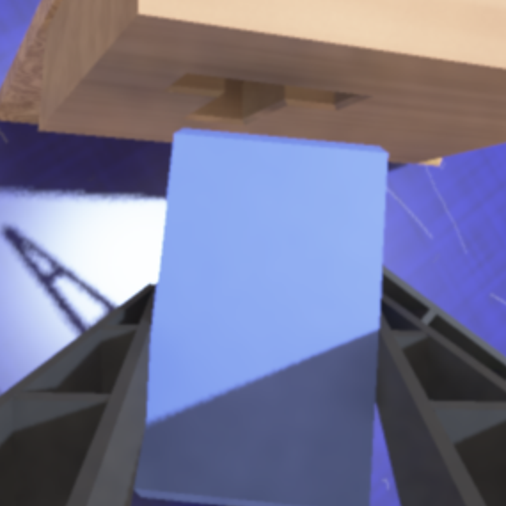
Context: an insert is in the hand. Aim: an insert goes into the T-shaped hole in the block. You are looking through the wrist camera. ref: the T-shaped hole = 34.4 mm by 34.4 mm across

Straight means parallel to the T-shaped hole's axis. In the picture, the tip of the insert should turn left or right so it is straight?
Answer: left

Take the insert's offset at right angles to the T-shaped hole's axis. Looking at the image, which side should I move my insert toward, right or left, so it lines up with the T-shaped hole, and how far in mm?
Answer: Left, 6 mm

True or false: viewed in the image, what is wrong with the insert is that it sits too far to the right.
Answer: True

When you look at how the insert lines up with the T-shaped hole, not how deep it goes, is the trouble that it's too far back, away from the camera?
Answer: No

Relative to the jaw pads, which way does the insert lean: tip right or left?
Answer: right

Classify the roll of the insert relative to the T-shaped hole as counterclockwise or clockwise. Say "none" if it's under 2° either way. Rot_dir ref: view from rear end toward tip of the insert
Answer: counterclockwise

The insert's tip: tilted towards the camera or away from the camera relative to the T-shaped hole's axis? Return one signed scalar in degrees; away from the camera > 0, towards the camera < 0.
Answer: 2

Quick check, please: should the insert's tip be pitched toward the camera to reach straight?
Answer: Yes

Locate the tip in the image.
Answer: (276, 156)

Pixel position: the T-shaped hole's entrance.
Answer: (245, 105)

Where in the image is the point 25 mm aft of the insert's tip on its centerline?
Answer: (264, 302)

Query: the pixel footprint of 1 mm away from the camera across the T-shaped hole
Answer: 1.1

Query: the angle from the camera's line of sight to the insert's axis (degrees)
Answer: 79

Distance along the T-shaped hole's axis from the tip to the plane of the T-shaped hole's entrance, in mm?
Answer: 13 mm

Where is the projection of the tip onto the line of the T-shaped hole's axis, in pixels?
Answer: (243, 168)

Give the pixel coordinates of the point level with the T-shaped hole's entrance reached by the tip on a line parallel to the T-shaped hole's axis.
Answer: (277, 86)
